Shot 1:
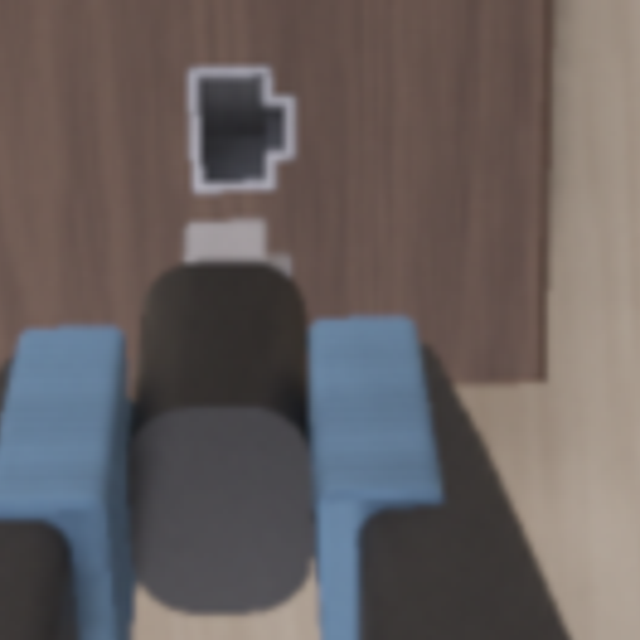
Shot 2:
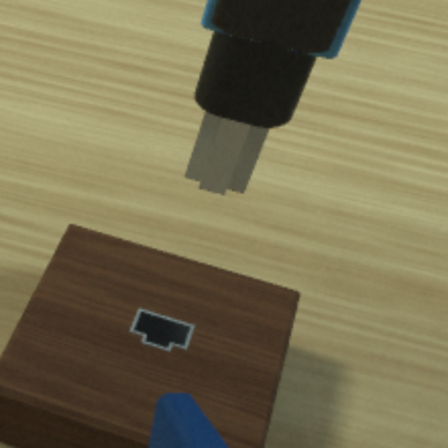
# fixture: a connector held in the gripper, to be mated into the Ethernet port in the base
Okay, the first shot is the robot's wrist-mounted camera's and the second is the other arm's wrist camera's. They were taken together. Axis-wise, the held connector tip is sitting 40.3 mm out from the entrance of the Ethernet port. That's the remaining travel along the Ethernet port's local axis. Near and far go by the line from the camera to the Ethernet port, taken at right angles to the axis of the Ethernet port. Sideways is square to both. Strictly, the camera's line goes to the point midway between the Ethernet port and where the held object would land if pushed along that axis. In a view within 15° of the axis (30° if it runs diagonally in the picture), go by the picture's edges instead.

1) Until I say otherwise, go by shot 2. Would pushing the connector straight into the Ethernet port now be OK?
Yes. It's lined up and straight, so guide it straight in.
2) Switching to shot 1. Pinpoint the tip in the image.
x=228, y=281
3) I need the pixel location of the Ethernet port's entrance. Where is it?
x=231, y=129
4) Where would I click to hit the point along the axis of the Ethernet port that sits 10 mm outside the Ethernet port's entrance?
x=230, y=162
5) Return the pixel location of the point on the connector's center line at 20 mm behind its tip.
x=225, y=379
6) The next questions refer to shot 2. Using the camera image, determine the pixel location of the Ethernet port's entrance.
x=162, y=328
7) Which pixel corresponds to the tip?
x=216, y=177
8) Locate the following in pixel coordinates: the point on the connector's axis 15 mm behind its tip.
x=243, y=103
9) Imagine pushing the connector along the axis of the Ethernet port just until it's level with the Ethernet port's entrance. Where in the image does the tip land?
x=162, y=328
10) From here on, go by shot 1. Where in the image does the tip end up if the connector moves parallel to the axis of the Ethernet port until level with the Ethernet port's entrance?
x=231, y=129
